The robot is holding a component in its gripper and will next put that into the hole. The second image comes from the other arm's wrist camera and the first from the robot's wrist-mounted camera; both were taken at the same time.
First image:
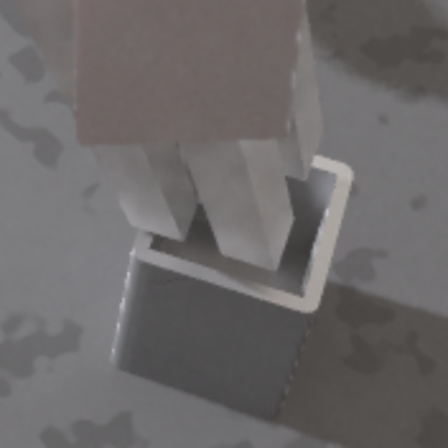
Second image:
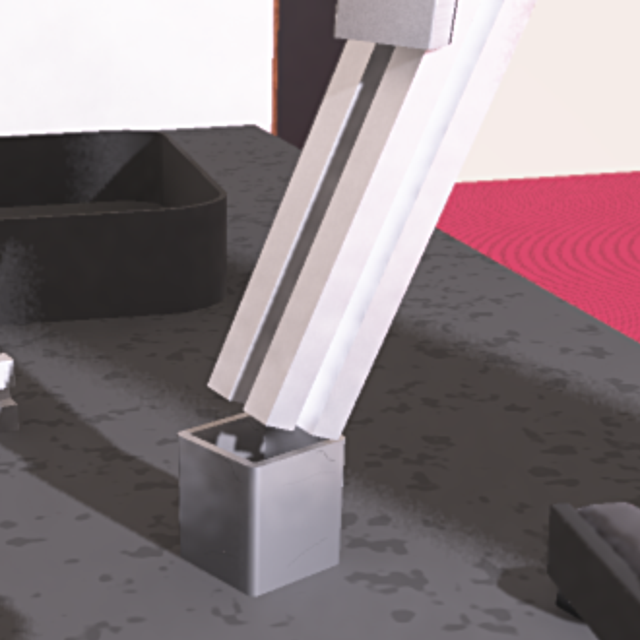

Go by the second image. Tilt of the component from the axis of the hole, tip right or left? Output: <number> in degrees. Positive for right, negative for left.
-22.0
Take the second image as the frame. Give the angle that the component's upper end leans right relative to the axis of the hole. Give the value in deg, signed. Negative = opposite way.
22.0
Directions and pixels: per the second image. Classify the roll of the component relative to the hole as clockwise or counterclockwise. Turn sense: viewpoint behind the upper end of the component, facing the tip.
Clockwise
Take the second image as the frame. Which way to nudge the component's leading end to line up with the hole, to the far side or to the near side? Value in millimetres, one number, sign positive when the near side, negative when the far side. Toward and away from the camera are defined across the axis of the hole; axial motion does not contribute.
-2.6
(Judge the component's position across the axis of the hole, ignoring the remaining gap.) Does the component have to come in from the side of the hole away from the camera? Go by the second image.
No
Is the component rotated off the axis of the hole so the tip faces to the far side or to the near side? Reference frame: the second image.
Near side
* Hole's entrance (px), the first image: [245, 210]
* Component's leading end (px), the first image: [227, 177]
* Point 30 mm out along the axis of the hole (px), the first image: [284, 69]
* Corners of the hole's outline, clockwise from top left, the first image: [191, 128], [337, 174], [303, 298], [149, 248]
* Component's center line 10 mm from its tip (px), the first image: [220, 154]
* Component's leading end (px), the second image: [272, 413]
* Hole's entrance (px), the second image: [260, 435]
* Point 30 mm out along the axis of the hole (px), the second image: [262, 289]
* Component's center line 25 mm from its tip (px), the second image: [323, 294]
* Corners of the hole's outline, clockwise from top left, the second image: [188, 433], [265, 410], [334, 437], [254, 463]
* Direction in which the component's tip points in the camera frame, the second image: [-0.35, 0.87, 0.33]
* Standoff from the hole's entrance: 5.8 mm
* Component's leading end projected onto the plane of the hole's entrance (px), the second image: [271, 440]
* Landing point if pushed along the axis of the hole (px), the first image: [221, 202]
